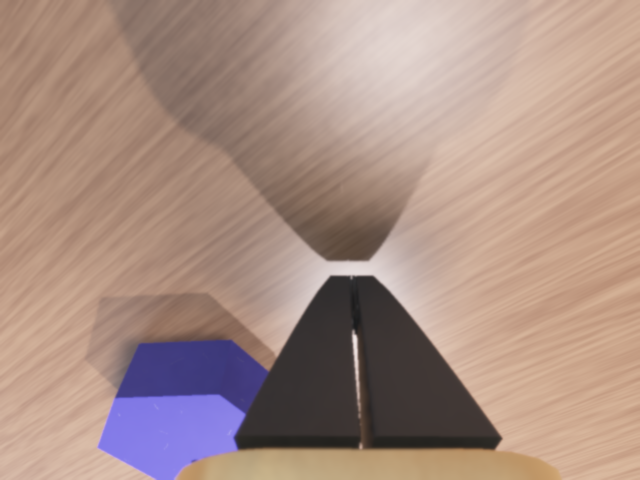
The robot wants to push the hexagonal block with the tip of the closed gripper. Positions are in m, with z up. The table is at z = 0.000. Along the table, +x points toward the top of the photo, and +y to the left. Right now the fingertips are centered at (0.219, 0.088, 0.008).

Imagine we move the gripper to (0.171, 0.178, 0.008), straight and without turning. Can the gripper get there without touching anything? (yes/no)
no

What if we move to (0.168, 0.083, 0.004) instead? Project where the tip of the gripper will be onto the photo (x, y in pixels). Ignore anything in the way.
(356, 362)

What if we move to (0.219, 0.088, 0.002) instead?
(350, 272)

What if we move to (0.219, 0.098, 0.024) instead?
(323, 313)
